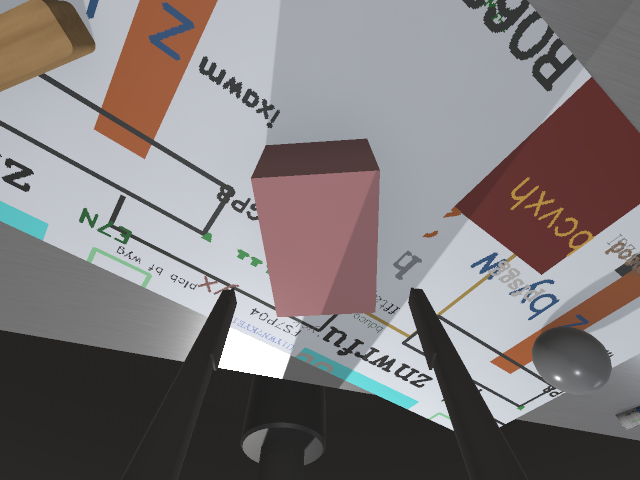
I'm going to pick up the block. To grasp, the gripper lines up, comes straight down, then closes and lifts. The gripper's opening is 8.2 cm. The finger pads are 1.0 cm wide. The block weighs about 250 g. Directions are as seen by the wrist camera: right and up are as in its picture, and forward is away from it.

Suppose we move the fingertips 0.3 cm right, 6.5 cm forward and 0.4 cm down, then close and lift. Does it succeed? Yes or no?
Yes

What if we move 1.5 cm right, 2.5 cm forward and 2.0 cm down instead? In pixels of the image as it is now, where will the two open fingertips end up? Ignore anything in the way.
(274, 324) and (424, 324)

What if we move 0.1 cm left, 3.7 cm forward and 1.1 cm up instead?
(250, 265) and (391, 265)

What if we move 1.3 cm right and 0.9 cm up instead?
(262, 276) and (436, 275)

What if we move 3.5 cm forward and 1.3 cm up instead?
(250, 263) and (393, 262)
